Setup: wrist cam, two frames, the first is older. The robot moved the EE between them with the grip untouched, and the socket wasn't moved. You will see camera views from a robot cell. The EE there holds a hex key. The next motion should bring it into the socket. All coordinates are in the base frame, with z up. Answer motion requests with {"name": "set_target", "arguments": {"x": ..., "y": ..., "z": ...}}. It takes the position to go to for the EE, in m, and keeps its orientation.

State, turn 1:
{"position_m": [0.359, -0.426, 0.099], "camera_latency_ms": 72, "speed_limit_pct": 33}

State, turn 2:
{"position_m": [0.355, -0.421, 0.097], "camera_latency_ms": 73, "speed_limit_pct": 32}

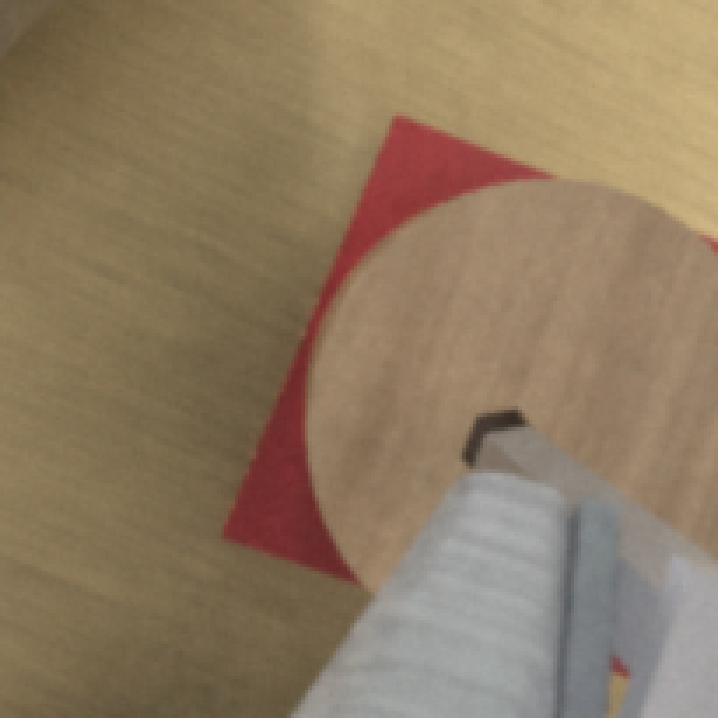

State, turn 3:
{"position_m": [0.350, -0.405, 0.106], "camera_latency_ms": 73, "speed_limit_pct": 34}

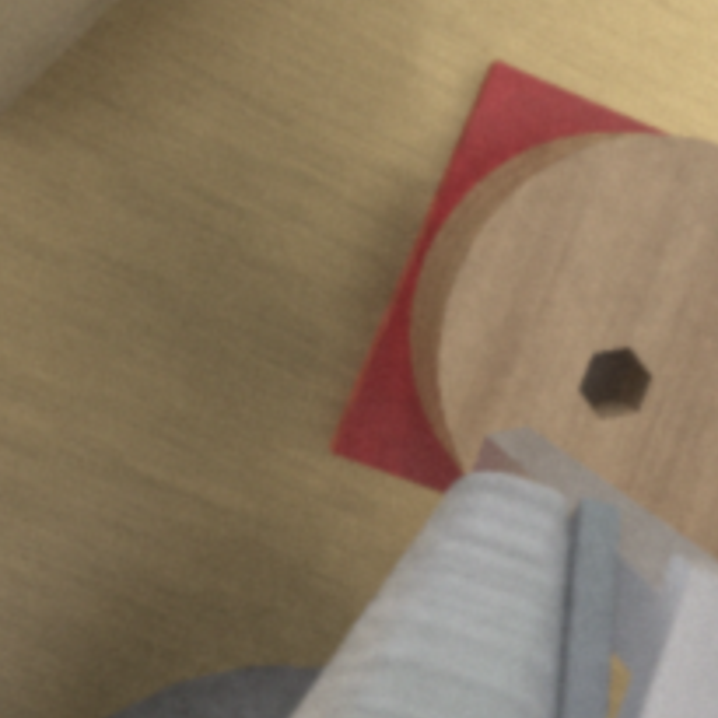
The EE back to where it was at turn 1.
{"name": "set_target", "arguments": {"x": 0.359, "y": -0.426, "z": 0.099}}
